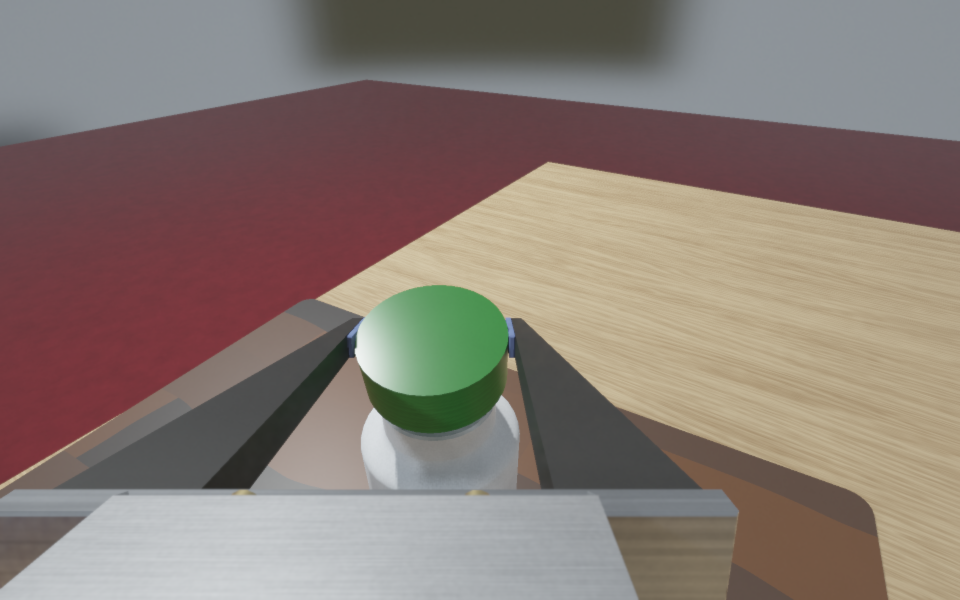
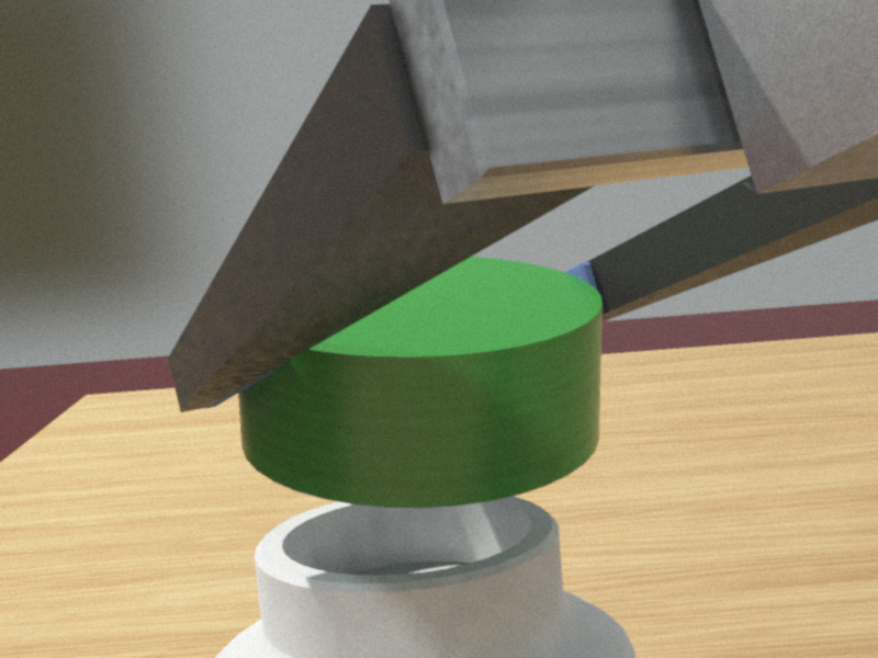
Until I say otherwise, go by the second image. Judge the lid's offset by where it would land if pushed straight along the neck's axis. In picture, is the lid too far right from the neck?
Yes
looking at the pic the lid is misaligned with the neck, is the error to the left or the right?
to the right
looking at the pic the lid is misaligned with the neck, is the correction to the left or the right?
to the left
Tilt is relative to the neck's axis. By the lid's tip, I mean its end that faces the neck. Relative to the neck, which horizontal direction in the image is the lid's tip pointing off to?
Left
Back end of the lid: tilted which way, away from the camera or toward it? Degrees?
Toward the camera, 8°
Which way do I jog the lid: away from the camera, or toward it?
away
